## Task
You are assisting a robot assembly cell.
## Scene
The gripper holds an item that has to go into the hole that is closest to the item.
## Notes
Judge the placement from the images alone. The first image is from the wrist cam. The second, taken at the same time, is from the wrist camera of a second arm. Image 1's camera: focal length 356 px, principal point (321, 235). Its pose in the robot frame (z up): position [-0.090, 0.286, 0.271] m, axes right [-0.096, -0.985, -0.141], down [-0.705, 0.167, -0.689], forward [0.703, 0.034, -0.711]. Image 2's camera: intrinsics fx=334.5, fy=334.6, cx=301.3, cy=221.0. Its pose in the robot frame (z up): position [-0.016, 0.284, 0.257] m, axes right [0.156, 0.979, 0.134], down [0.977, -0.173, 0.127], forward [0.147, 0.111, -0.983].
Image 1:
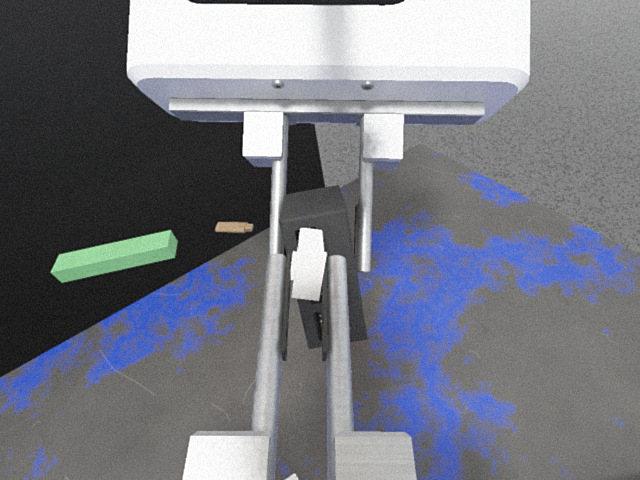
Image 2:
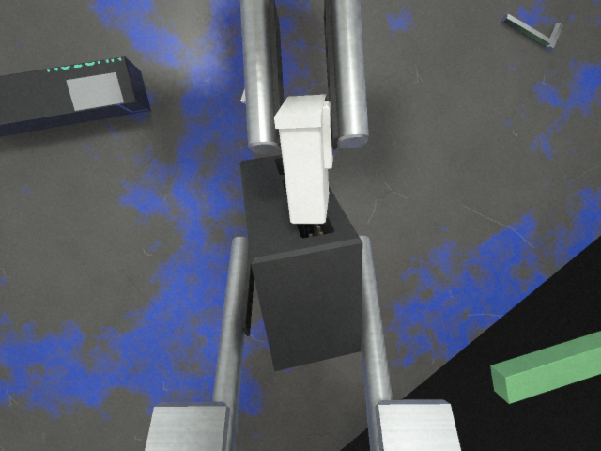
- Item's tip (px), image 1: (308, 246)
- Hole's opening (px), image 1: (309, 246)
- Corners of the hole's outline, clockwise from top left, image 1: (294, 230), (316, 226), (323, 261), (301, 264)
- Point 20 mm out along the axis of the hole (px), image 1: (308, 271)
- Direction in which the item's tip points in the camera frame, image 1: [-0.03, -0.35, 0.94]
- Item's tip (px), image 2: (310, 208)
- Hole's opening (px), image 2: (311, 219)
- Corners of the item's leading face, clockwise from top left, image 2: (298, 194), (329, 193), (325, 224), (289, 224)
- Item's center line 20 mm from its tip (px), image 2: (303, 119)
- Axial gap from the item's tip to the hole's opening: 4.2 mm
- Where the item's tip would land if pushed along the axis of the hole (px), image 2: (312, 223)
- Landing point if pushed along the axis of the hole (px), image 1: (309, 241)

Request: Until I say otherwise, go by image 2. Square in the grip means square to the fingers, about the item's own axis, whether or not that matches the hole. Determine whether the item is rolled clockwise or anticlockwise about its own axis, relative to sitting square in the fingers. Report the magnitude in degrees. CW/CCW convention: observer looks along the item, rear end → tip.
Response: Clockwise, 6°

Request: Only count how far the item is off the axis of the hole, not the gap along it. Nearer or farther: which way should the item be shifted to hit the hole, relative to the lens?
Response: Farther

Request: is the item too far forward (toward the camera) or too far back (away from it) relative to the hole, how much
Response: too far forward, 1.6 mm

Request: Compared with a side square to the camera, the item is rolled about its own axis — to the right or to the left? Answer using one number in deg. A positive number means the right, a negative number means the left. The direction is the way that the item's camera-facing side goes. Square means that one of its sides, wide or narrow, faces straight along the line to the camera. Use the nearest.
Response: -8

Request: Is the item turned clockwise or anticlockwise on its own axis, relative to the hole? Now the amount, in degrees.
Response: Clockwise, 19°

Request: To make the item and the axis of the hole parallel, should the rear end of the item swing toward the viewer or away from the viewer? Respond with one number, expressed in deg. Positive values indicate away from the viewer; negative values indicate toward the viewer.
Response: 0
